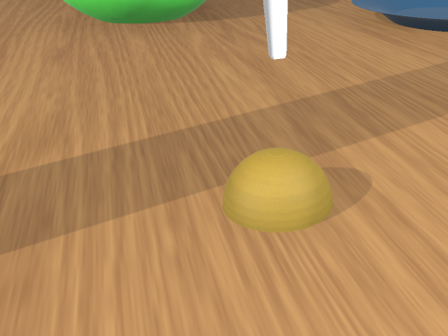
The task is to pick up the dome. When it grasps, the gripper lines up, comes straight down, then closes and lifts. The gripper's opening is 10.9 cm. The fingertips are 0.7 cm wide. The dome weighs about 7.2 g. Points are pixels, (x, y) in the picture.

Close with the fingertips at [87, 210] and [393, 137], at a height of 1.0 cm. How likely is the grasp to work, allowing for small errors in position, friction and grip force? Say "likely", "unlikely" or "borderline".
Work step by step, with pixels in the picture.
Way in: clear.
The fingers overlap it by 0.8 cm from their tips.
They meet a corner or a slope.
That's too steep for friction to hold.
Answer: unlikely
